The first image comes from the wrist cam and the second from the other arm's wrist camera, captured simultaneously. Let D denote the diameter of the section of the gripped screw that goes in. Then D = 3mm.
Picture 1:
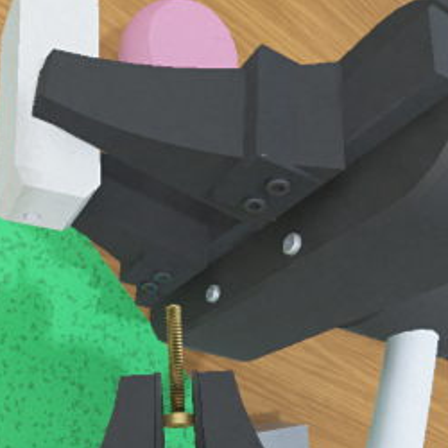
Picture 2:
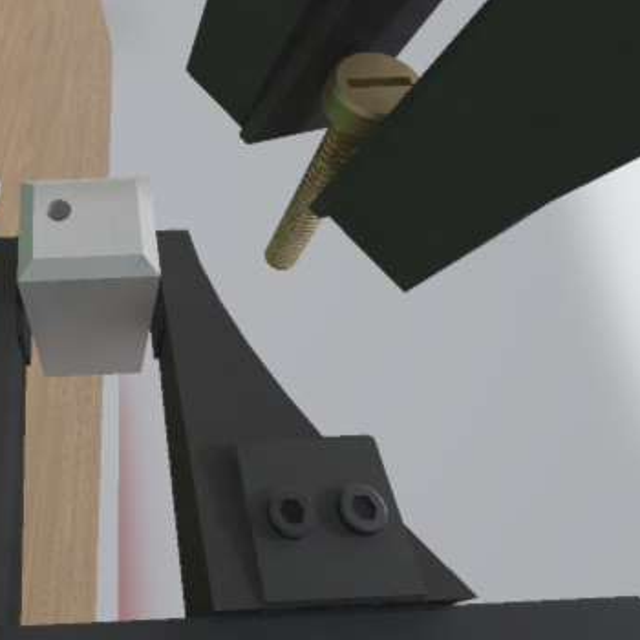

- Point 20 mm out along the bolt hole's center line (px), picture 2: [48, 124]
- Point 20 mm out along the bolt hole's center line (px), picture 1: [29, 301]
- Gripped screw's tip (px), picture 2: [279, 257]
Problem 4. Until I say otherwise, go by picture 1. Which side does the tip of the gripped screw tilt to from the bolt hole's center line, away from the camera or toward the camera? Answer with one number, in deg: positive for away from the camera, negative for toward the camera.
0
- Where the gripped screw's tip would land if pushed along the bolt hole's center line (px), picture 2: [228, 347]
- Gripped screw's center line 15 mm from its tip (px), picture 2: [333, 162]
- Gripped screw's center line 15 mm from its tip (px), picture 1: [176, 383]
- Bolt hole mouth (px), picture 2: [58, 210]
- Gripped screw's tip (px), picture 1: [173, 307]
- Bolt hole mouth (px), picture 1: [32, 216]
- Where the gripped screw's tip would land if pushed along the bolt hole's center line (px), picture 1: [167, 189]
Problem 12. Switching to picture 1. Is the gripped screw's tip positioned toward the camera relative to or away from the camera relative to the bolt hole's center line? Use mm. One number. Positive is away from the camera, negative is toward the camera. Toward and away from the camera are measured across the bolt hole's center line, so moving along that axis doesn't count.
-12.4
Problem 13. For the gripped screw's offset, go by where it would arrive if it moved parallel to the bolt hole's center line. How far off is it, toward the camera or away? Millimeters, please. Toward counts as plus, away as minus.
+12.4 mm
